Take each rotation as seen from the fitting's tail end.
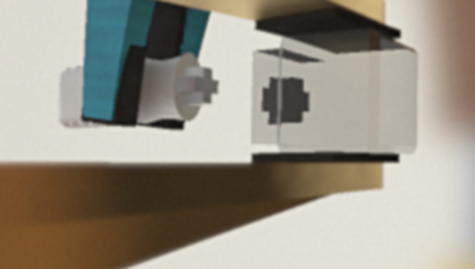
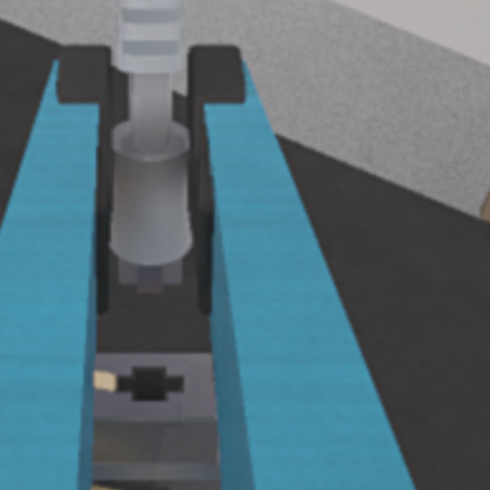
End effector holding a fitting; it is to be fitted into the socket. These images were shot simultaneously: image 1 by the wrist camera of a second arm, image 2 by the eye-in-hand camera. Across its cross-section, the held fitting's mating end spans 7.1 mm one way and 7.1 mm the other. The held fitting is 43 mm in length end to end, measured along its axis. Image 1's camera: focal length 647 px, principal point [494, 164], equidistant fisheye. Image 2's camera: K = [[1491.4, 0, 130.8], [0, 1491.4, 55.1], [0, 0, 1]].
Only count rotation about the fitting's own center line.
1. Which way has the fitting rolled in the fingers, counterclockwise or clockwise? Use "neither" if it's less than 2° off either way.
neither

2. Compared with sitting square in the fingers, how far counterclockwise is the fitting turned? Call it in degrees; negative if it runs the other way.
0
